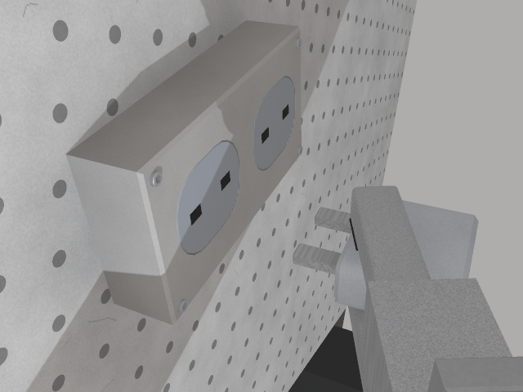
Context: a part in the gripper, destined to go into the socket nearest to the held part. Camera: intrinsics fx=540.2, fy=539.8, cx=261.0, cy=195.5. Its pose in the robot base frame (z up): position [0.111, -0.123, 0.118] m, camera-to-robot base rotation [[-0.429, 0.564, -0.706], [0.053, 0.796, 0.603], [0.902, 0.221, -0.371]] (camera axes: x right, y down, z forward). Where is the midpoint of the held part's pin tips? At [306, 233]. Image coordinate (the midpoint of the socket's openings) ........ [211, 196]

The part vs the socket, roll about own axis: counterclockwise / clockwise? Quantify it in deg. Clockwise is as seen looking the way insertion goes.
clockwise, 2°
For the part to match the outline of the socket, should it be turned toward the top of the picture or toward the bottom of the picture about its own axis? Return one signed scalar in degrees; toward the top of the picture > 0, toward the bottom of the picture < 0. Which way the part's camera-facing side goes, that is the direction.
-2
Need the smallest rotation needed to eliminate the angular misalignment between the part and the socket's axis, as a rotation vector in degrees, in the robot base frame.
[0, 2, 0]
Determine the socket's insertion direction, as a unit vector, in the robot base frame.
[0.00, 0.00, -1.00]
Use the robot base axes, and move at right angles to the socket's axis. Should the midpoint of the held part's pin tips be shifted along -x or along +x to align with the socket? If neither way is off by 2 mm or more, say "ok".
ok
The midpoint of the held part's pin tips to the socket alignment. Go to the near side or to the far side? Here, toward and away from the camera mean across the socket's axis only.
near side
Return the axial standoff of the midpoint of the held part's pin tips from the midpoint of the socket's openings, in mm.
37.7 mm
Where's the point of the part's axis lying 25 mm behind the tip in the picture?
[377, 250]
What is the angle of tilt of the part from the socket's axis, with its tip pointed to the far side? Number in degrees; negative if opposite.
-2
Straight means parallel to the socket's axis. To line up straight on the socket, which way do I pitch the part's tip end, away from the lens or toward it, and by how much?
Away from the lens, 2°
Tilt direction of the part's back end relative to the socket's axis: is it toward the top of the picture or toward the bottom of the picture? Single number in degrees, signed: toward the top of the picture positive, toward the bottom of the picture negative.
1
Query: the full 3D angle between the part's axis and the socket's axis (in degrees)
2°
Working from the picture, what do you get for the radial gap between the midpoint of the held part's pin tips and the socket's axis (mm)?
5.7 mm
